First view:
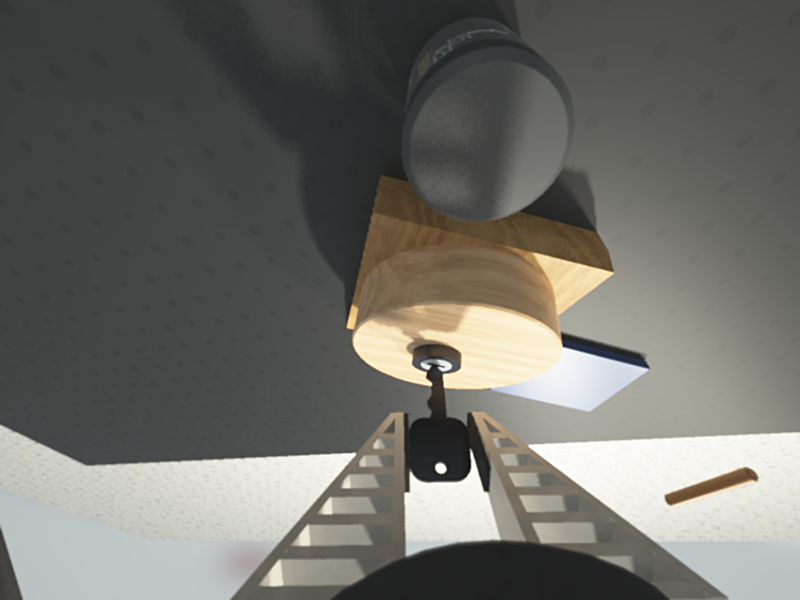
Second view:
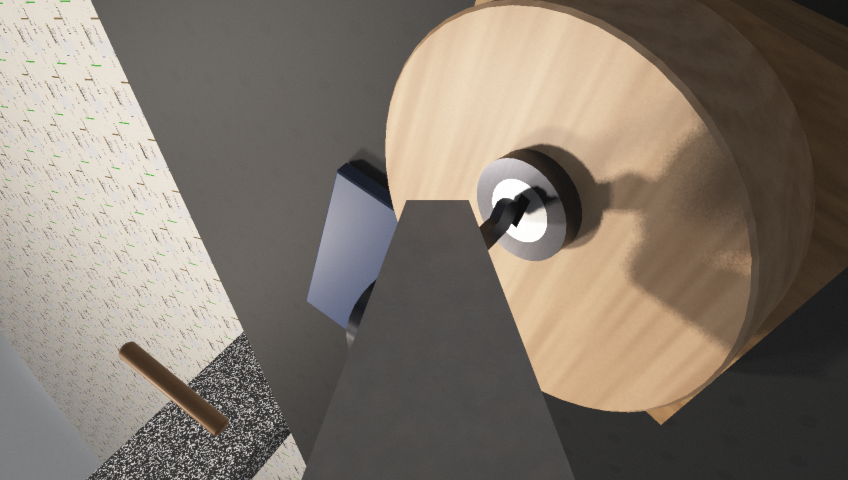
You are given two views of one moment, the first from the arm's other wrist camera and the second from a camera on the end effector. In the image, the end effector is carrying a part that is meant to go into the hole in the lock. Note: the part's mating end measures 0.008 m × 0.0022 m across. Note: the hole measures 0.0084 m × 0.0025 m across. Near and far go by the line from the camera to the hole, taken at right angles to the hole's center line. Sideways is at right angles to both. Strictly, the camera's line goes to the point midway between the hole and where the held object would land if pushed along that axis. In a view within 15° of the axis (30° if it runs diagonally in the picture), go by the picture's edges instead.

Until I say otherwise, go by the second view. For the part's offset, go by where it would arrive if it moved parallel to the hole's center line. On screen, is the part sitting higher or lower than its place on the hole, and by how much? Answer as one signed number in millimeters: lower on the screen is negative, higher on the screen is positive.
+1.7 mm

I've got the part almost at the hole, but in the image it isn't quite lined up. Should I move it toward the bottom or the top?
bottom

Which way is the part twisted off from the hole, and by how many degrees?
Counterclockwise, 14°

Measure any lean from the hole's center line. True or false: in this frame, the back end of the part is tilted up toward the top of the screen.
False

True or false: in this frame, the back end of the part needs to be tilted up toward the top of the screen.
True

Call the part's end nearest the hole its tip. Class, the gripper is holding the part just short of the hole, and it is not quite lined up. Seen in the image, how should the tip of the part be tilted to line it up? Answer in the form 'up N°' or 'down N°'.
down 10°
